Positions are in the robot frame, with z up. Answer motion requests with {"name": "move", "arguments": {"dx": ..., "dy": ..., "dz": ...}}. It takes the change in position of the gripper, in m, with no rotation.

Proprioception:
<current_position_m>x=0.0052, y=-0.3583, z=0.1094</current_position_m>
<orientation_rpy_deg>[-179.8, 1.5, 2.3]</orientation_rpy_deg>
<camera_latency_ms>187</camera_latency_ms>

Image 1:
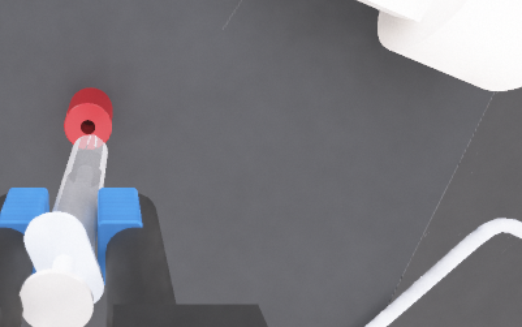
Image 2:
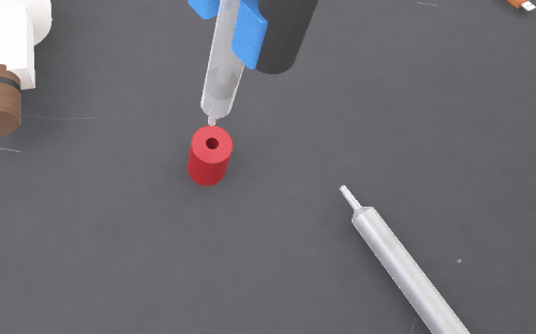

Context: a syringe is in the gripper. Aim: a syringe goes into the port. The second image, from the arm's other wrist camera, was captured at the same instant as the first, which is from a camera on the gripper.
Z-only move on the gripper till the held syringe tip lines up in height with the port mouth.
{"name": "move", "arguments": {"dx": 0.0000, "dy": 0.0000, "dz": -0.0152}}
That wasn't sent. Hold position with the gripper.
{"name": "move", "arguments": {"dx": 0.0000, "dy": 0.0000, "dz": 0.0000}}
